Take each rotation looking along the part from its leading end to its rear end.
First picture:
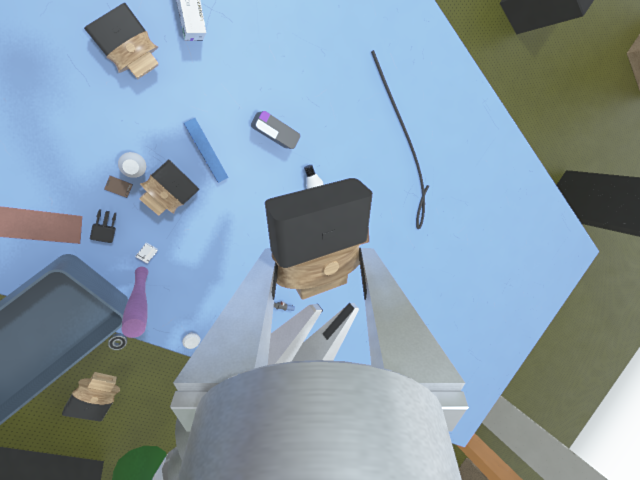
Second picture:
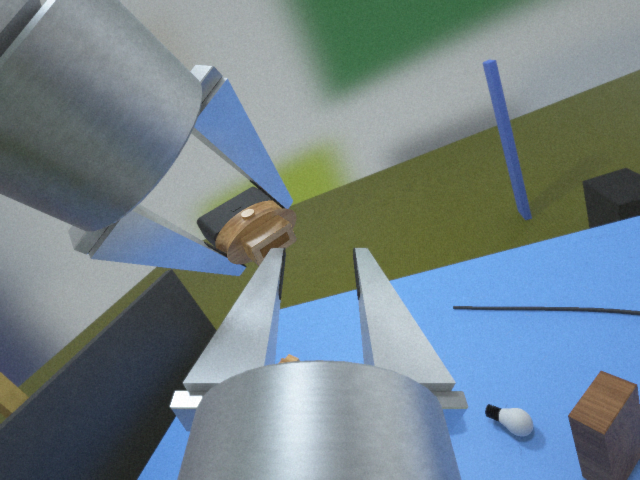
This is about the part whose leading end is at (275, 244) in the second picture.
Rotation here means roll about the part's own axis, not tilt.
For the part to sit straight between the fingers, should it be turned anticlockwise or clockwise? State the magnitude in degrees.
26° anticlockwise
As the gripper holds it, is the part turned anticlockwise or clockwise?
Clockwise
